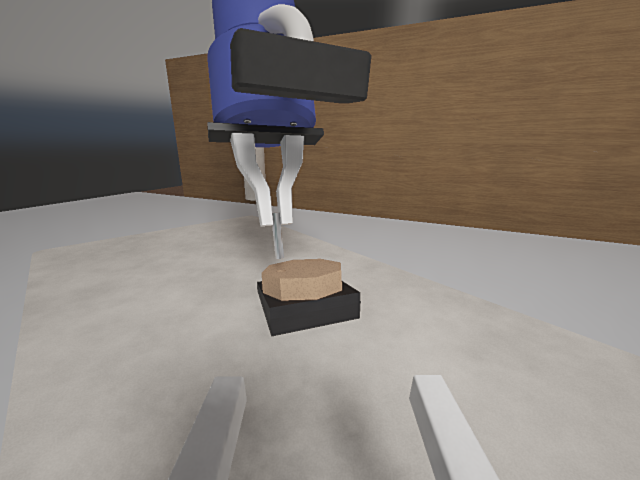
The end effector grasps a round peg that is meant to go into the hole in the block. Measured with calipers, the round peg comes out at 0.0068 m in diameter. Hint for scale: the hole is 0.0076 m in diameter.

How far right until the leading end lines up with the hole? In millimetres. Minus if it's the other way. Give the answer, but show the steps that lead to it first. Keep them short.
Leading end at (279, 258), hole at (281, 270)
Gap along the axis ≈ 10.2 mm
Pushed straight in, it lands at (280, 270)
Its miss has a component of 0.3 px left
Scale that way ≈ 1.27 px/mm
Offset = 0.3 / 1.27 = 0.2 mm
So: 0.2
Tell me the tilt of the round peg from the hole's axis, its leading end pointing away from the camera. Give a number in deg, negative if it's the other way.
0
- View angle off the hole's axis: 76°
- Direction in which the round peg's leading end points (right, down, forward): [0.07, 0.99, 0.16]
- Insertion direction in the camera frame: [0.05, 0.99, 0.15]
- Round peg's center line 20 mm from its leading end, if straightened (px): (277, 232)
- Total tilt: 1°
